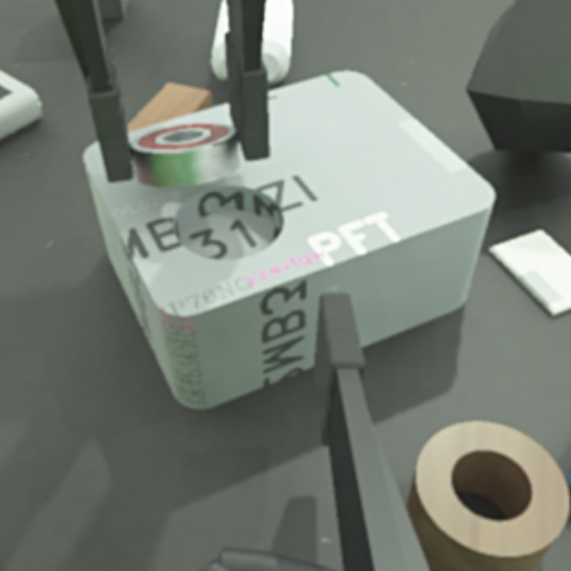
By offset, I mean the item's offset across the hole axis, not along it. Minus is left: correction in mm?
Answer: 7.1 mm
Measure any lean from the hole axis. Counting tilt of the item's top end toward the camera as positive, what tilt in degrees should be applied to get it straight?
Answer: 20°
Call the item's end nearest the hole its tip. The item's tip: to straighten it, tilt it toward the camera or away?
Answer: Away, by 20°.
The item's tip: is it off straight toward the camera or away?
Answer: Toward, by 20°.
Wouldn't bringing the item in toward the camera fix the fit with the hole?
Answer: Yes
